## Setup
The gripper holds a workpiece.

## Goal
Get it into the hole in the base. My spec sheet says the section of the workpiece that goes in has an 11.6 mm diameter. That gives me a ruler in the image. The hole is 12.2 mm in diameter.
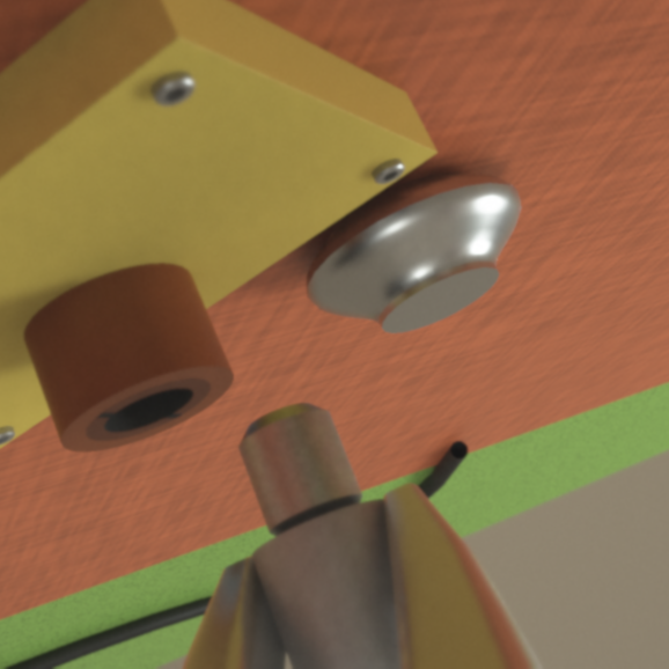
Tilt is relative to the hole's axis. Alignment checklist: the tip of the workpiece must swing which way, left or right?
left
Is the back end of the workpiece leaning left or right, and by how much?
Left, 2°
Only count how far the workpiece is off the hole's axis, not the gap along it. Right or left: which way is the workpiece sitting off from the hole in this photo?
right
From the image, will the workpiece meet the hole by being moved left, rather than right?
Yes
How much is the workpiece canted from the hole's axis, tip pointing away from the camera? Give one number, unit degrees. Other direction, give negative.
-1
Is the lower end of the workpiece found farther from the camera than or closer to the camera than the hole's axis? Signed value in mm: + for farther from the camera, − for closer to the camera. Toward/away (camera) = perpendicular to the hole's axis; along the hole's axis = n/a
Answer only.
-11.0
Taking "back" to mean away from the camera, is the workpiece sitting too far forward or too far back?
too far forward
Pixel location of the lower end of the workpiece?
(279, 417)
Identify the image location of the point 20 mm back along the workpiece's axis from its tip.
(340, 578)
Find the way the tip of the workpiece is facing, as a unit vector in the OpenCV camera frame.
[-0.36, -0.86, 0.36]
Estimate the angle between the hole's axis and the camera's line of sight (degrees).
73
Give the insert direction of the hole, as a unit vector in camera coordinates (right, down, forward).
[-0.40, -0.84, 0.37]
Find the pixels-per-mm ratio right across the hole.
7.9
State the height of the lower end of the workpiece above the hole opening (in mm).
10.5
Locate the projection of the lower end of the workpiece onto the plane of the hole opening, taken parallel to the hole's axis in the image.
(246, 340)
